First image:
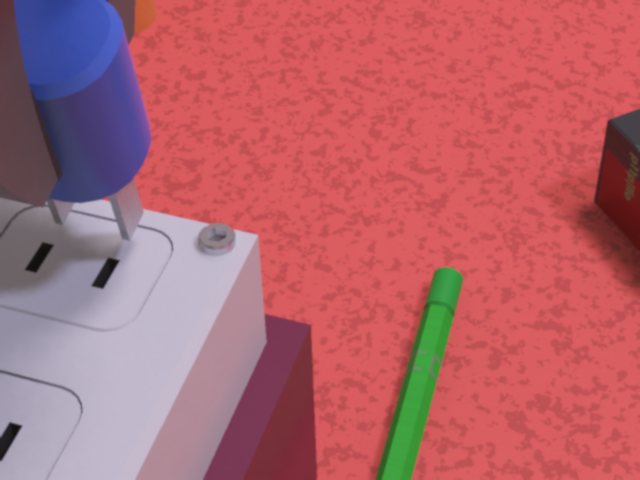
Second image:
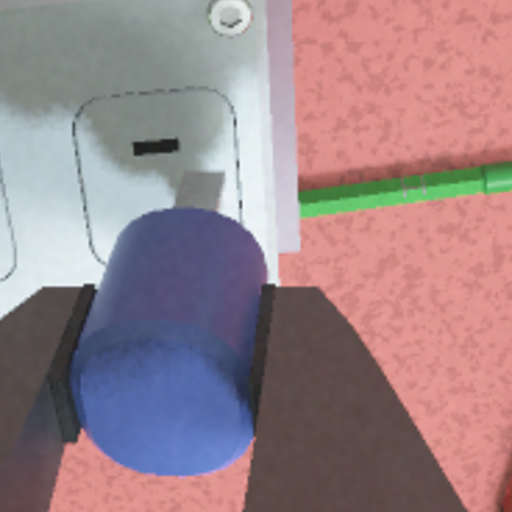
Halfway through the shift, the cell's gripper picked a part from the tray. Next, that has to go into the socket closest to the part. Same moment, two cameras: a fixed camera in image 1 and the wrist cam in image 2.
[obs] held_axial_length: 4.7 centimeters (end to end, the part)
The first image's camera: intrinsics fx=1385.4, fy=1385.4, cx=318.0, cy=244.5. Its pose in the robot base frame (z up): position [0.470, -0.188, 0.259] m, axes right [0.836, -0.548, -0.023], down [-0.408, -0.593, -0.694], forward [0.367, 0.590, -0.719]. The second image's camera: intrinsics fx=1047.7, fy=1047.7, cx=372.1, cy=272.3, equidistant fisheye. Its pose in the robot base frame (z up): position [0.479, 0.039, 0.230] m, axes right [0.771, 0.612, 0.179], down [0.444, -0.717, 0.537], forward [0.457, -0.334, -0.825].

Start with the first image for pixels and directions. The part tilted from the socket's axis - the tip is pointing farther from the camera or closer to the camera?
farther
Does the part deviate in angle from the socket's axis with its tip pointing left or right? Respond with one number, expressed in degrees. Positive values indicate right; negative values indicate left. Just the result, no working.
5
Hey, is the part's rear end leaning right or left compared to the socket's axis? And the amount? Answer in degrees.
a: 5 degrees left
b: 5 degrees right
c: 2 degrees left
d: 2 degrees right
a
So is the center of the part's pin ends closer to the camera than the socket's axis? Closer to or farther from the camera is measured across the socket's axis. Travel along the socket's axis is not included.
no
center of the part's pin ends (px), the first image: [100, 219]
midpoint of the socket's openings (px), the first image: [72, 265]
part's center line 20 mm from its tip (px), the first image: [75, 147]
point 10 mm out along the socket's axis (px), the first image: [63, 224]
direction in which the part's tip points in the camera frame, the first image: [0.07, 0.56, 0.82]
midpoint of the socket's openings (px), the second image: [160, 183]
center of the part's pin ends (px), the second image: [208, 210]
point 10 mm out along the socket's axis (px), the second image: [160, 214]
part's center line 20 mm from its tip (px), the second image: [190, 283]
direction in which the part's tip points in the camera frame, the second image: [-0.01, -0.55, 0.83]
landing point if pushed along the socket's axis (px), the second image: [207, 194]
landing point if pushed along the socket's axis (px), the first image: [104, 239]
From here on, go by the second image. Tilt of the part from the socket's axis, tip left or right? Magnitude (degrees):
10 degrees right
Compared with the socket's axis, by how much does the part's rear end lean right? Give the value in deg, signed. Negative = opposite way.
-10
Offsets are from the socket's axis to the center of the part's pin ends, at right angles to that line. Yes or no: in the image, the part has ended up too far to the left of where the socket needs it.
No
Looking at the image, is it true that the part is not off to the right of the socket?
No
